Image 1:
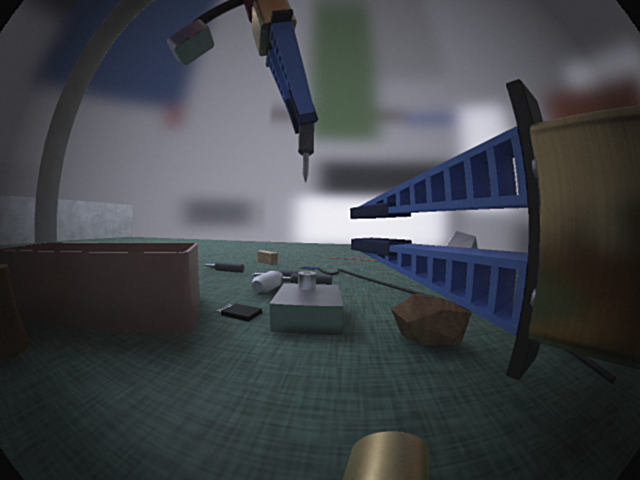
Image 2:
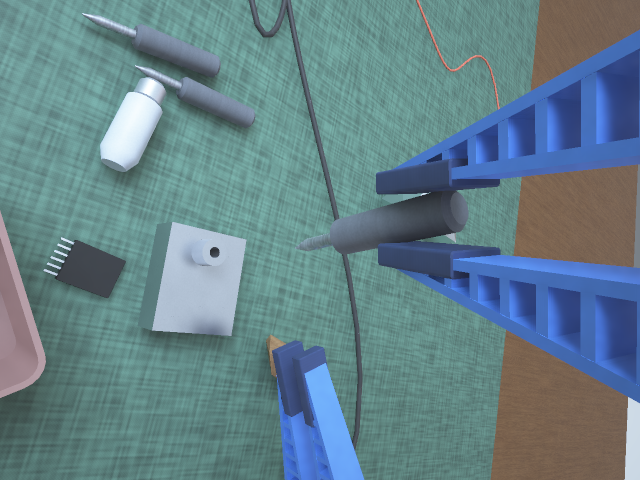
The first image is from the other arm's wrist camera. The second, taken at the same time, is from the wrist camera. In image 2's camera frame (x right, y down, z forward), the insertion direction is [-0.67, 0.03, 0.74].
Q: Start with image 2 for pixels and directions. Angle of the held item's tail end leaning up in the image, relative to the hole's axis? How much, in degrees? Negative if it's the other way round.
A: 8

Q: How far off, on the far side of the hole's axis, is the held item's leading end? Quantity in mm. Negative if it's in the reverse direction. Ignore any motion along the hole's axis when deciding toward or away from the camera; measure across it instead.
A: -3.0

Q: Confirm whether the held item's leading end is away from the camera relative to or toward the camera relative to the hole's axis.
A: toward
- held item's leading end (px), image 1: (305, 182)
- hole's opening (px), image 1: (307, 273)
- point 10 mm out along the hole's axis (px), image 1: (307, 261)
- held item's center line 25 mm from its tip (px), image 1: (306, 155)
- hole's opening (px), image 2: (214, 252)
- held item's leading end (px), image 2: (295, 247)
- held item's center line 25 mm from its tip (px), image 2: (335, 238)
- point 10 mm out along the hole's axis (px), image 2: (223, 252)
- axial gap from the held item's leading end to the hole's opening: 75.9 mm
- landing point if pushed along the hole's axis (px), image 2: (209, 250)
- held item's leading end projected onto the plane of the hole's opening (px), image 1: (303, 272)

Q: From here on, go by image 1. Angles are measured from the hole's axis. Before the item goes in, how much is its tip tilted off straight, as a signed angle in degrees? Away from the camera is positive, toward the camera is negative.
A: -8°

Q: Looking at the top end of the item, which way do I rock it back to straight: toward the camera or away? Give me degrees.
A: Toward the camera, 8°
